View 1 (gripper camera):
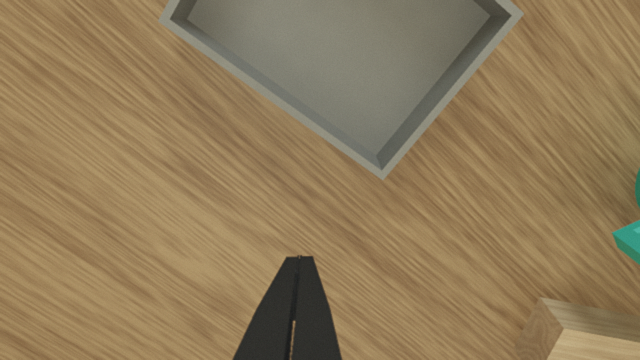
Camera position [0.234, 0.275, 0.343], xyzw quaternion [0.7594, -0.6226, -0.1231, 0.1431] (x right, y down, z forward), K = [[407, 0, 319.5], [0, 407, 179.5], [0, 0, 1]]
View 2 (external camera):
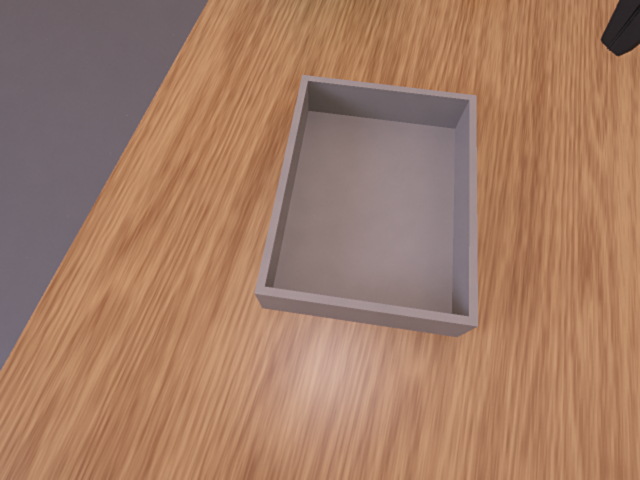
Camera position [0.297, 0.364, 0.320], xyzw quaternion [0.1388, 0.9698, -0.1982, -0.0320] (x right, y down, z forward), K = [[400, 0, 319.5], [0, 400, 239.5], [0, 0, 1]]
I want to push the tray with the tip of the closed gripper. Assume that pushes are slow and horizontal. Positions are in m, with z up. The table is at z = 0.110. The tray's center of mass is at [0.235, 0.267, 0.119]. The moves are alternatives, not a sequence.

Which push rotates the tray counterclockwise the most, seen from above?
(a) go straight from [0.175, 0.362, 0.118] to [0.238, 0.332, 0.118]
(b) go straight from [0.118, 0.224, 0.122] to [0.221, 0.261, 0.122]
(b)

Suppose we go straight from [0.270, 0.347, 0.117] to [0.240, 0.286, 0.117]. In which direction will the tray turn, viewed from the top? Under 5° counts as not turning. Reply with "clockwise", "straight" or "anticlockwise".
straight

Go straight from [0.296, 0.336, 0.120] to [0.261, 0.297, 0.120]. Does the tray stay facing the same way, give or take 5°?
Yes.

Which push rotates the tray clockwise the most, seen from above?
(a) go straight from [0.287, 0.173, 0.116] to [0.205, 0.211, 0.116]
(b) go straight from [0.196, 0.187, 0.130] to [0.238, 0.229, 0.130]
(a)

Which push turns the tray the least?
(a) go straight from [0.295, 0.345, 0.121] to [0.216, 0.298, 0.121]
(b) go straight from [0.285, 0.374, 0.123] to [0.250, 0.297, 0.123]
(b)
